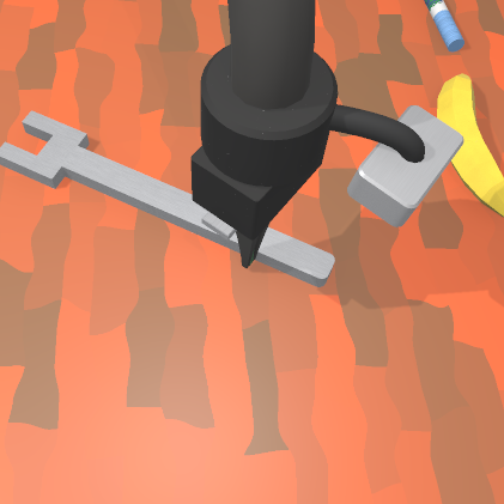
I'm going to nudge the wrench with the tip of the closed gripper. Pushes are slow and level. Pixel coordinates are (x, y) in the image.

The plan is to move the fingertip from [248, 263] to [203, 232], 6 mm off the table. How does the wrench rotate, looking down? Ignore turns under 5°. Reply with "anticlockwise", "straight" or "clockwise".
straight
